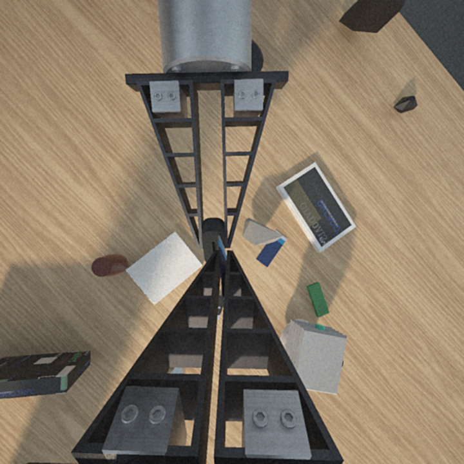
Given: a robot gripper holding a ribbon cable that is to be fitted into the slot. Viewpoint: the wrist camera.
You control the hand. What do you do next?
Tilt the ribbon cable's back end 3.2° left, pivoting on its tip. Turn it 13.4° clockwise, as seen from its back end. Shift the ribbon cable 5.2 mm left and 8.3 mm away from the camera. Then guide it straight in.
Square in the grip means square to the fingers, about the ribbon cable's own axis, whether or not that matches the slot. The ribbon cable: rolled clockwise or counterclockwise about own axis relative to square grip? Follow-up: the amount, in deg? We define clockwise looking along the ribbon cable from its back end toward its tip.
counterclockwise, 13.4°
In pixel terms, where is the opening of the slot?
[214, 250]
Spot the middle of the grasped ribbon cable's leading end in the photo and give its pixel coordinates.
[222, 243]
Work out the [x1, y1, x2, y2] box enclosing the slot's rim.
[212, 241, 217, 258]
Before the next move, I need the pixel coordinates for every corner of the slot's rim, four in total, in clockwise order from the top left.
[212, 241], [215, 241], [217, 258], [213, 258]
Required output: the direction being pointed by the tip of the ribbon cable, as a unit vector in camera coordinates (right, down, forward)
[-0.08, -0.72, 0.69]
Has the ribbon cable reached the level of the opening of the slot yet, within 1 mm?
yes
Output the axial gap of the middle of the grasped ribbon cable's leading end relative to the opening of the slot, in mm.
0.3 mm
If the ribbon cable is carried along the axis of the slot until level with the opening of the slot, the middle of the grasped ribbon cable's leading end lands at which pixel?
[222, 243]
